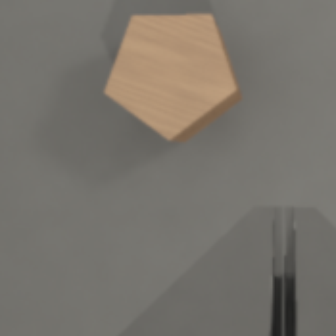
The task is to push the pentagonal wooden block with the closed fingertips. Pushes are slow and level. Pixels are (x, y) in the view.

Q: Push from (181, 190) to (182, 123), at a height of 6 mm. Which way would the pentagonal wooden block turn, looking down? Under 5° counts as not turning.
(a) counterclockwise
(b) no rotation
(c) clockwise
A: b
